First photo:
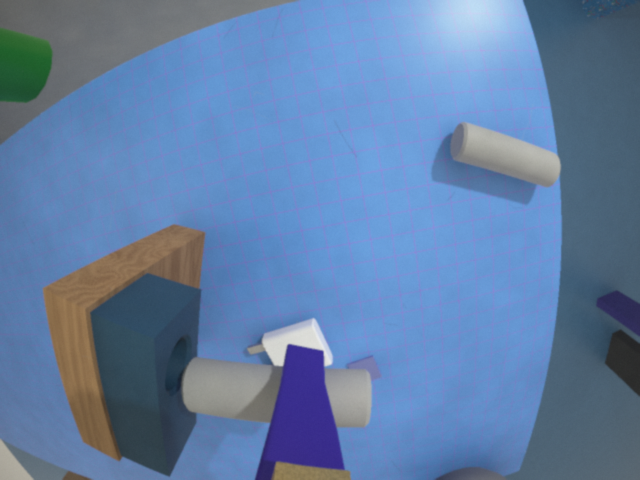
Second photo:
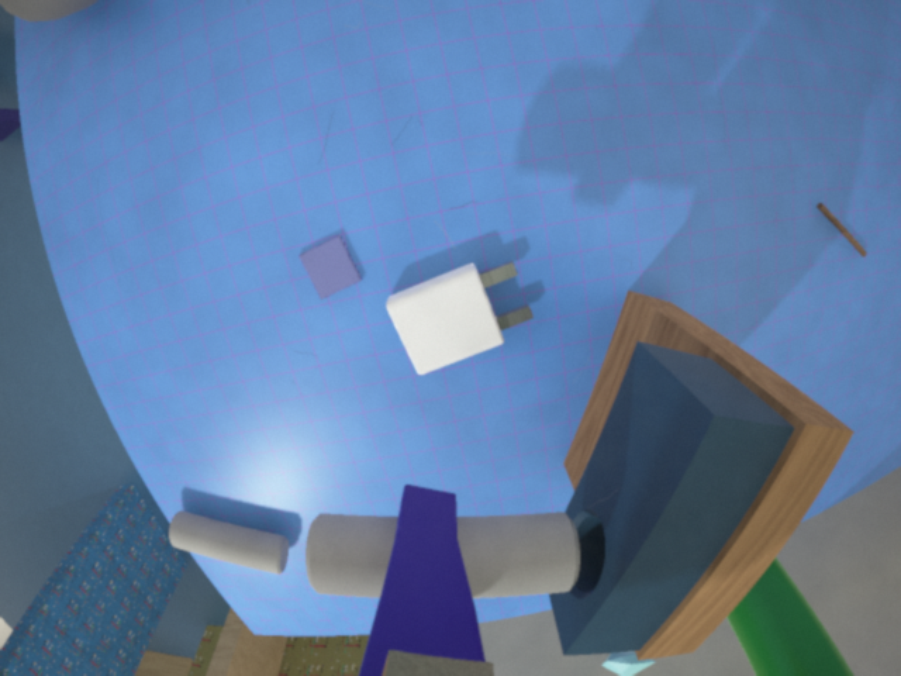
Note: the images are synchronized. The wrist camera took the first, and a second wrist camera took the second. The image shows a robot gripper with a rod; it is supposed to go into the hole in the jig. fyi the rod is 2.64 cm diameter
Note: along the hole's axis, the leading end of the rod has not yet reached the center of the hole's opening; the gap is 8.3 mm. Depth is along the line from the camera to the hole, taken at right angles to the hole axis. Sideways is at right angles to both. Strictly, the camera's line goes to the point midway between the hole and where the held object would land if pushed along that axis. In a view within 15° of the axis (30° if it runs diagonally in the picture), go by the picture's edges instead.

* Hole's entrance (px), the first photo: (179, 365)
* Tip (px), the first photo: (192, 383)
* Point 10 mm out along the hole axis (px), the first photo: (198, 372)
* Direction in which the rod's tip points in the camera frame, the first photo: [-1.00, -0.03, 0.03]
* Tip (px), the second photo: (569, 551)
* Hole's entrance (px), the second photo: (582, 554)
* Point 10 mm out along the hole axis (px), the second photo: (556, 552)
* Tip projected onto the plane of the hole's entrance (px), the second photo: (591, 552)
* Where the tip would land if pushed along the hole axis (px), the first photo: (176, 378)
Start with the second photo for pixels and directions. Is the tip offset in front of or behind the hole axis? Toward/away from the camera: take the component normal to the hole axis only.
In front
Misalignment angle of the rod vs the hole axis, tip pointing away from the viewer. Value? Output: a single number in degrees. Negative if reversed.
-9
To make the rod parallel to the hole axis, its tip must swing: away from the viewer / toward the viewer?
Away
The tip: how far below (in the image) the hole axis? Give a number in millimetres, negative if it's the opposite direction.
-0.7
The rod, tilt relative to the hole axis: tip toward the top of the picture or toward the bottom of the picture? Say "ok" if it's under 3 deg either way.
Up
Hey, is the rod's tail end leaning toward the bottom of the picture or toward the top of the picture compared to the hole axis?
Down
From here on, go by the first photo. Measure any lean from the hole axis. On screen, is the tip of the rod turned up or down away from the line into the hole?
down
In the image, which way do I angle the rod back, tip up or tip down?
Tip up
